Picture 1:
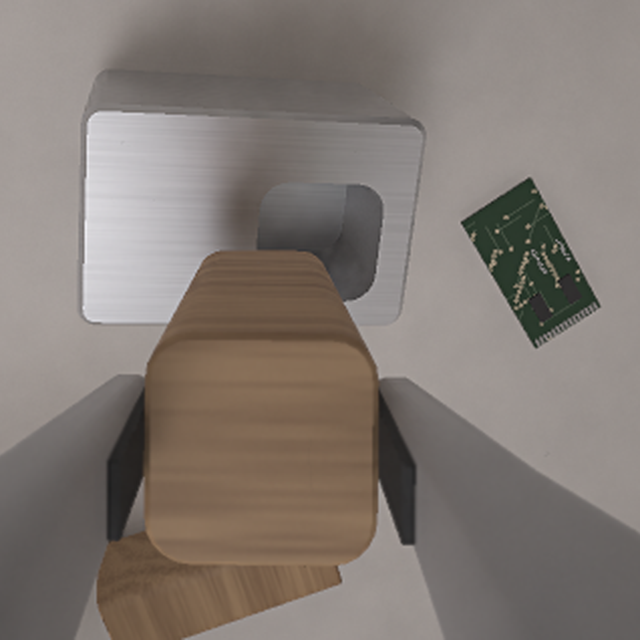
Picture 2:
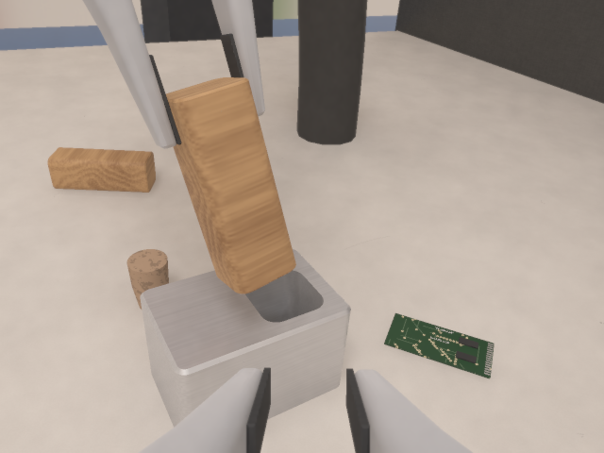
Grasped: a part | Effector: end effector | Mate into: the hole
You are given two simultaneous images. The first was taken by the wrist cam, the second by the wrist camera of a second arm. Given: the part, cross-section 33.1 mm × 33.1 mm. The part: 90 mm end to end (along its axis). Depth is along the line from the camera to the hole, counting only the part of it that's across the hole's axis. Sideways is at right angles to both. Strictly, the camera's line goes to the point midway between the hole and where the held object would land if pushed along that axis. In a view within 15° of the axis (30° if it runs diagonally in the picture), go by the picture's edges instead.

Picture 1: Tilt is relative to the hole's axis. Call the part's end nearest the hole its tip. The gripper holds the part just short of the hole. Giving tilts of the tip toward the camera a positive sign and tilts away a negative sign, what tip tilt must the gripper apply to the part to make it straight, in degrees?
+17.4°

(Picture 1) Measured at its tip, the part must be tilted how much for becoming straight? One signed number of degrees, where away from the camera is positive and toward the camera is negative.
-17.4°

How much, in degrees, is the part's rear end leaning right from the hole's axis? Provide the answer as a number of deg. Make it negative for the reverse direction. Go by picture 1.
-1.9

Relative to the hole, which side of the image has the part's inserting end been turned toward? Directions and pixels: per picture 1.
Right

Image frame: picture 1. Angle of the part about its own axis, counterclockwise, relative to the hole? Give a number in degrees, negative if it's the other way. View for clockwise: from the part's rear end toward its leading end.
3.2
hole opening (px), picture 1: x=318, y=243
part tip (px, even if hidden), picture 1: x=262, y=314
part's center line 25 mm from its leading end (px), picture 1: x=261, y=338
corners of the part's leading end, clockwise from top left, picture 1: x=201, y=253, x=323, y=254, x=322, y=375, x=201, y=374
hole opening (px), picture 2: x=283, y=294
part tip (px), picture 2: x=256, y=271
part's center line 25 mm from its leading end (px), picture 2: x=242, y=226
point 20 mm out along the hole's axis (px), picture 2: x=284, y=265
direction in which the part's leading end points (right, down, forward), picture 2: [0.22, 0.88, 0.41]
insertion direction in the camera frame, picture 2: [-0.06, 0.84, 0.54]
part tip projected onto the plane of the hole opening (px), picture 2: x=255, y=315
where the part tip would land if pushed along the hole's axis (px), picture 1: x=246, y=268
